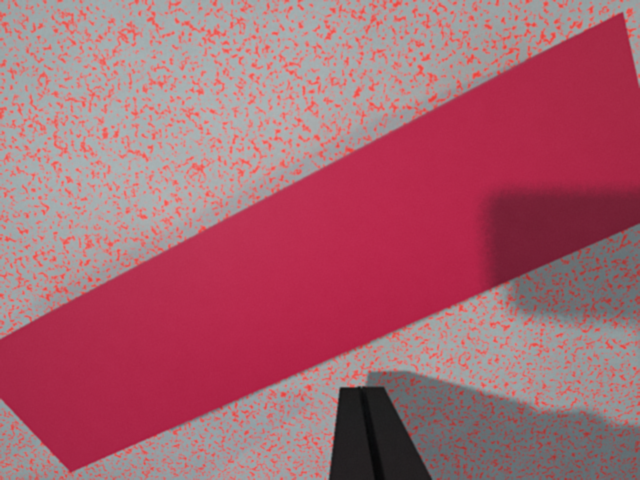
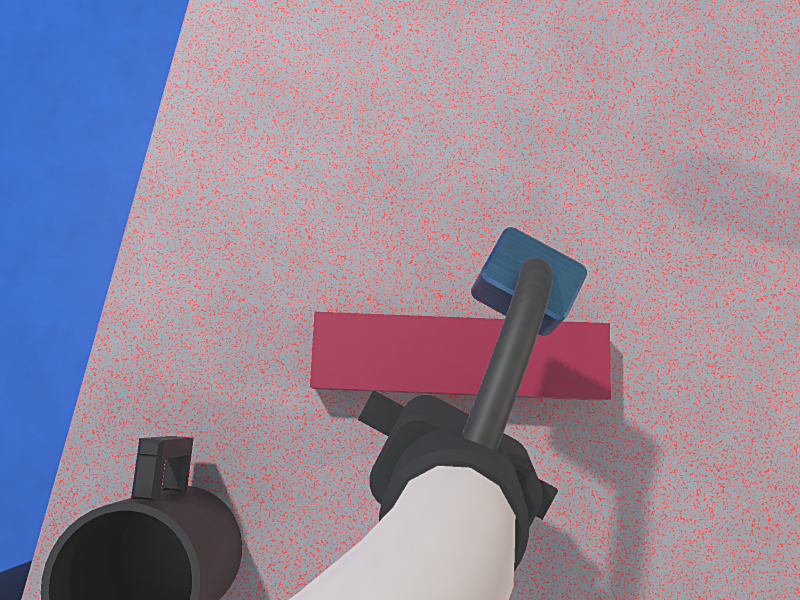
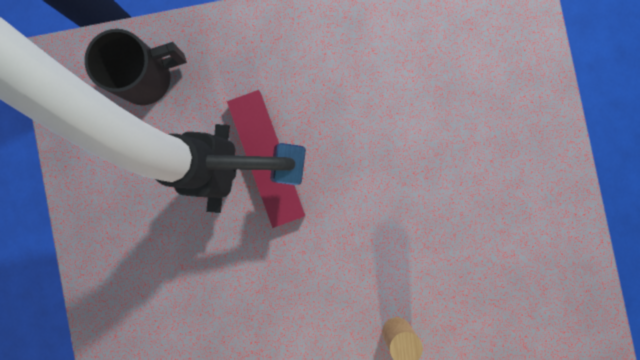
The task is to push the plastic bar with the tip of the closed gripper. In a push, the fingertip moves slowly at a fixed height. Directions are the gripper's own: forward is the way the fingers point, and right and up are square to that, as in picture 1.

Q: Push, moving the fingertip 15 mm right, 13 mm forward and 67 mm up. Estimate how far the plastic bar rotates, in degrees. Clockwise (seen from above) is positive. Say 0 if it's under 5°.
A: -24
